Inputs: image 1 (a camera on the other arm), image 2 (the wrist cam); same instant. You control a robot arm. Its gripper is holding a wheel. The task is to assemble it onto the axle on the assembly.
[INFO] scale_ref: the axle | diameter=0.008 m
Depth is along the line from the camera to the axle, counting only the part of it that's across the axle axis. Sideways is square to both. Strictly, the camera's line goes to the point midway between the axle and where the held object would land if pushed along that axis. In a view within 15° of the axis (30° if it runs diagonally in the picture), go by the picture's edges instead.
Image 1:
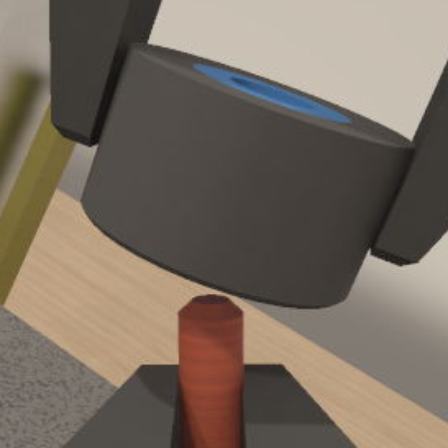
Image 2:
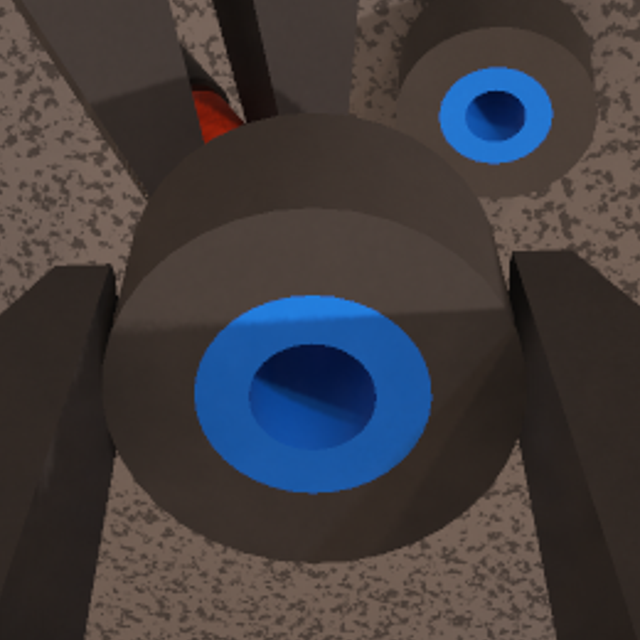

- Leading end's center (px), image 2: [312, 280]

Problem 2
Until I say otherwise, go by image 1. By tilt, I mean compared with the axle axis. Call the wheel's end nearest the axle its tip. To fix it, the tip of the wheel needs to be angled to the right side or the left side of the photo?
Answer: It needs to be angled to the right side.

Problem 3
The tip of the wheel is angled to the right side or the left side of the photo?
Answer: It is angled to the left side.
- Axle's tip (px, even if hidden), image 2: [289, 234]
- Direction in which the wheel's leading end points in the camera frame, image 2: [0.06, -0.47, 0.88]
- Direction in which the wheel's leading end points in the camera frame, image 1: [-0.31, 0.87, 0.38]
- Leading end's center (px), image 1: [212, 247]
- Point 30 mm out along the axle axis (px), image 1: [207, 38]
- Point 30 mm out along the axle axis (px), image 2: [425, 399]

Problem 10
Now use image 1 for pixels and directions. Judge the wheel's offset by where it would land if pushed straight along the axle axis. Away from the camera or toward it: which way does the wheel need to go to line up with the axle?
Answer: toward
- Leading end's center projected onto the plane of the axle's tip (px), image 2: [289, 252]
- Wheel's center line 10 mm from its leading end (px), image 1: [242, 169]
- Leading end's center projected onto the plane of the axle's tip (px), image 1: [213, 295]
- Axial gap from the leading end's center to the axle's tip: 5.9 mm
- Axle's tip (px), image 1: [210, 299]
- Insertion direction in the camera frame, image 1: [0.04, 0.95, 0.31]
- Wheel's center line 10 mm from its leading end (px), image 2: [312, 337]

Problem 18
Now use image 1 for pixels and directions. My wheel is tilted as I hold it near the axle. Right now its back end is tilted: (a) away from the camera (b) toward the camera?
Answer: b

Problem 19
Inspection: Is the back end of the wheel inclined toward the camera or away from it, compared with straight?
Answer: The back end is inclined 4° toward the camera.
